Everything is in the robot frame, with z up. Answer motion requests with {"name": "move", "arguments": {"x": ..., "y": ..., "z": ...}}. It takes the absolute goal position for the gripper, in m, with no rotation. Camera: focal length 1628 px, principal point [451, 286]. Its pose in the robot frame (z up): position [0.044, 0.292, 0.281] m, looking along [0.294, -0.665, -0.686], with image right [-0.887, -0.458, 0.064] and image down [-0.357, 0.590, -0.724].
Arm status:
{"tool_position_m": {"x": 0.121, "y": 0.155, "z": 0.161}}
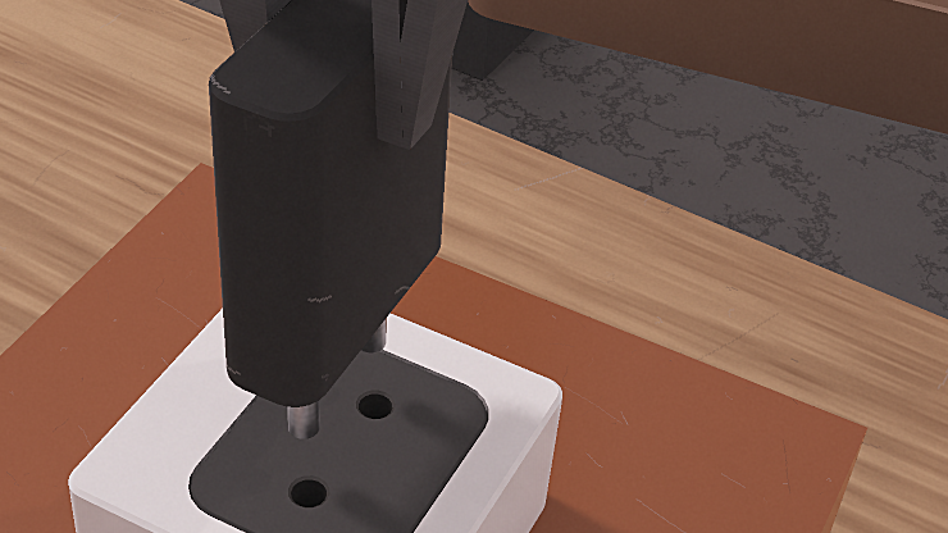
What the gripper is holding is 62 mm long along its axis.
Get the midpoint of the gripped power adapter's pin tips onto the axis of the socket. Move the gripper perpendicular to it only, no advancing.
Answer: {"name": "move", "arguments": {"x": 0.118, "y": 0.158, "z": 0.161}}
